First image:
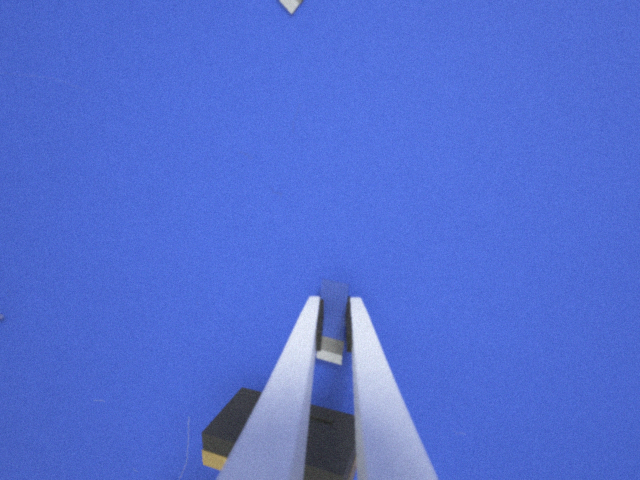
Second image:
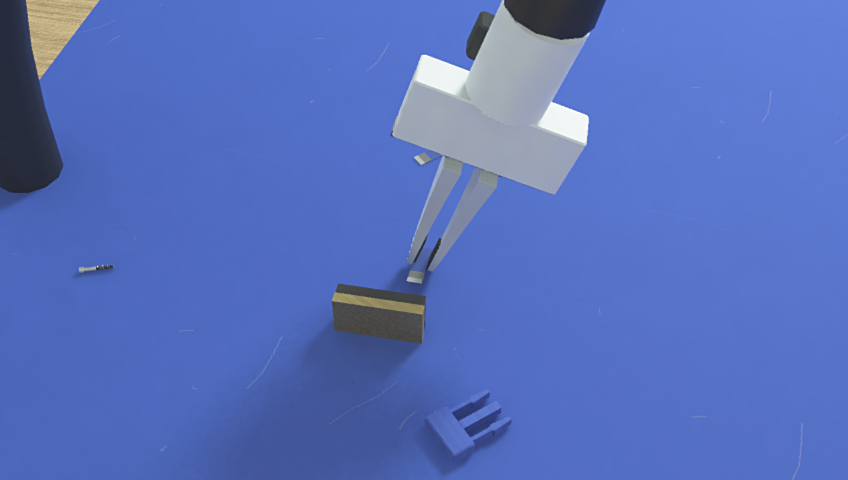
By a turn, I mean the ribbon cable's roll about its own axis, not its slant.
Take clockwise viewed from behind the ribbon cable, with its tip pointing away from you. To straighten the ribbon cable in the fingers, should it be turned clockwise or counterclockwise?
counterclockwise

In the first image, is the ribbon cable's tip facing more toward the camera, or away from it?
away
